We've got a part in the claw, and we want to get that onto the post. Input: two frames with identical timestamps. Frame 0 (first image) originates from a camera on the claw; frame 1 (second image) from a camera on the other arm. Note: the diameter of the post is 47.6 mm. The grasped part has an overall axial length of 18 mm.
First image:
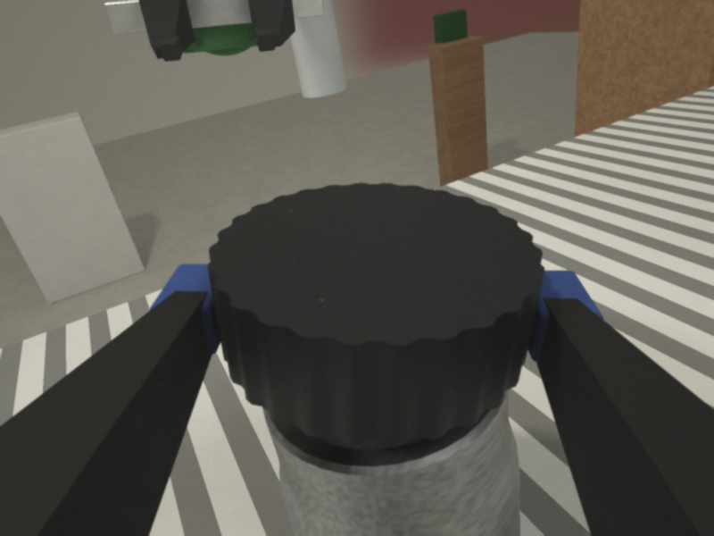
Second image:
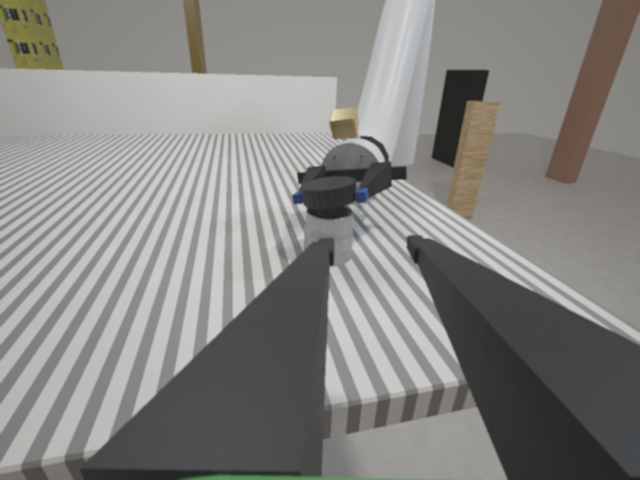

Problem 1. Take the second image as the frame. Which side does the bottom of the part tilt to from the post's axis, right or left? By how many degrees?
9° right
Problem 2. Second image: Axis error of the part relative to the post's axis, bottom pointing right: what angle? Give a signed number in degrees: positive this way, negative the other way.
9
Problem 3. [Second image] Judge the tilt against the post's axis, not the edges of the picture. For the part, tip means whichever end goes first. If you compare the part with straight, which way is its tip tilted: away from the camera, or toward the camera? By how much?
Toward the camera, 3 degrees
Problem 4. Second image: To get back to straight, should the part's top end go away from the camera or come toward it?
Toward
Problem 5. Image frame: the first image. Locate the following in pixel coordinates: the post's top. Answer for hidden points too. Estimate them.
(380, 368)
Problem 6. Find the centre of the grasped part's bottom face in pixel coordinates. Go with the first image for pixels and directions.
(373, 327)
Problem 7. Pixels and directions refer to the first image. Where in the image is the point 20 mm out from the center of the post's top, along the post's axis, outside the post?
(365, 281)
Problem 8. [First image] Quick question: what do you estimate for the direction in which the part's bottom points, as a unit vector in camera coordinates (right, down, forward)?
[0.00, 0.86, 0.51]
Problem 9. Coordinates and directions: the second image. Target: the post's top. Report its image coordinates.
(329, 210)
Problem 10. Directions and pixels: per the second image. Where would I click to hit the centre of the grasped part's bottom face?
(329, 200)
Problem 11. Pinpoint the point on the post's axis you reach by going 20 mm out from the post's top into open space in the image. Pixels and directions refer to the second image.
(330, 191)
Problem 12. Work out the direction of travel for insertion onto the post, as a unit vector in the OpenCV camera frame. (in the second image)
[-0.03, 0.90, 0.44]
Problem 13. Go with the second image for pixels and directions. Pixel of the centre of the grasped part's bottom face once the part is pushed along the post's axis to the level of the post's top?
(329, 210)
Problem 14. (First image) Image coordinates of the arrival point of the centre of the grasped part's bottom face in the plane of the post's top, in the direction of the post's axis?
(380, 369)
